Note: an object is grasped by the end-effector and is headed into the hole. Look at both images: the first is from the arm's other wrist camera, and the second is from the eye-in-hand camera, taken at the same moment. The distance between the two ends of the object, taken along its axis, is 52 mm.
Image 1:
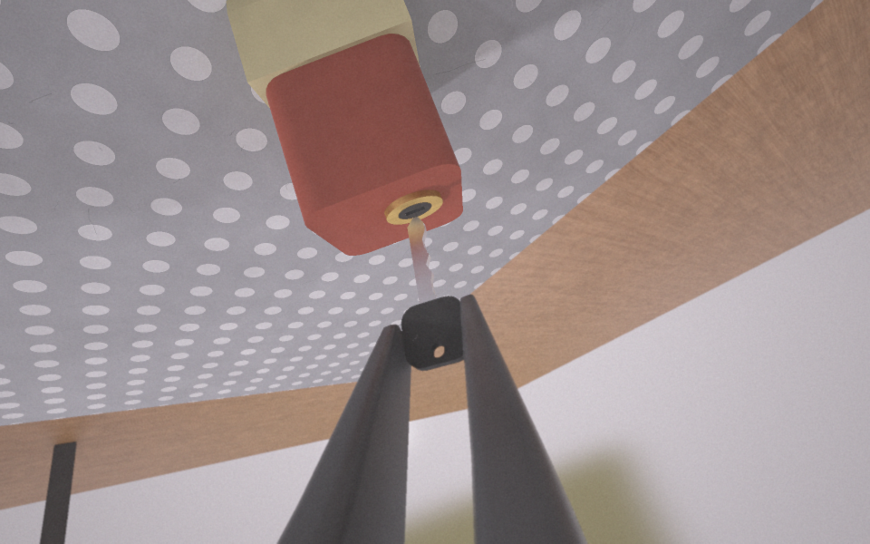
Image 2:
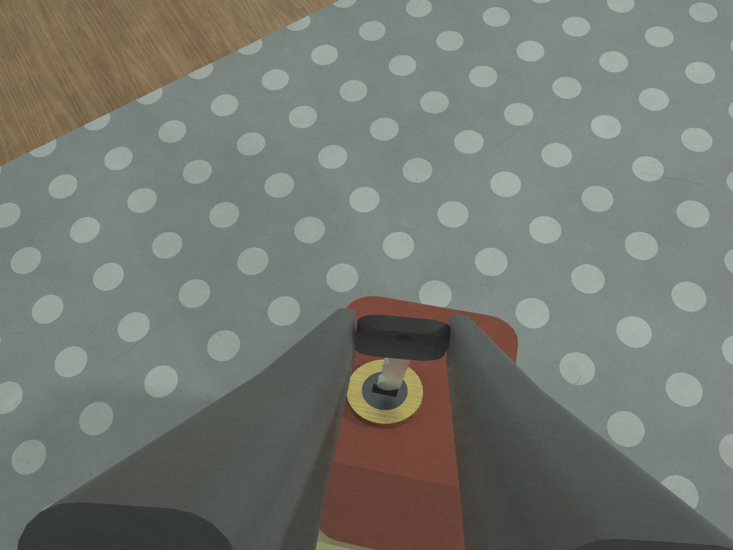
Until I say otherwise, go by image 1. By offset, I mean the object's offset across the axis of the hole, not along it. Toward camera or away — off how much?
0.7 mm toward the camera.
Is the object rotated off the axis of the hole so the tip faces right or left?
Right
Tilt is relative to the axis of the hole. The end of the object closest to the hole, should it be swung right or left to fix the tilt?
It should be swung left.
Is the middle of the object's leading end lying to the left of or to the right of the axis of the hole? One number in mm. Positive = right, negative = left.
-0.7
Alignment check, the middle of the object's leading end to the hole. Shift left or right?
Right
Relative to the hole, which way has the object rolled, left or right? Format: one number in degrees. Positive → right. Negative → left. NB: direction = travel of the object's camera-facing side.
-9
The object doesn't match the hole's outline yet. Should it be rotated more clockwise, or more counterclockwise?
It should be rotated more clockwise.
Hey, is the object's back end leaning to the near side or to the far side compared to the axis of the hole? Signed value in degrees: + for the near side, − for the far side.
20
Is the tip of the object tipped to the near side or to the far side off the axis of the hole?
Far side
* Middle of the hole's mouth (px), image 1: [415, 211]
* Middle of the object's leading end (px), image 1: [416, 219]
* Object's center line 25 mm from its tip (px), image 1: [426, 282]
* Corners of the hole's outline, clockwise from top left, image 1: [405, 213], [424, 206], [424, 208], [406, 215]
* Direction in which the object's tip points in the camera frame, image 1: [-0.16, -0.85, 0.51]
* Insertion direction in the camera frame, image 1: [-0.34, -0.92, 0.19]
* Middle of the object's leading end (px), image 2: [386, 386]
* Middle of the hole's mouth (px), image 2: [384, 390]
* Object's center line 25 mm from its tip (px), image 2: [394, 360]
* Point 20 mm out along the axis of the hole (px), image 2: [385, 344]
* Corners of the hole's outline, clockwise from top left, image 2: [373, 383], [398, 388], [396, 397], [370, 392]
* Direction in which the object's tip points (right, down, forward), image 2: [-0.05, 0.38, 0.93]
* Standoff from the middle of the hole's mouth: 3.3 mm
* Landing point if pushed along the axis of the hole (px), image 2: [386, 393]
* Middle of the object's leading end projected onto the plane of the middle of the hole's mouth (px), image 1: [412, 211]
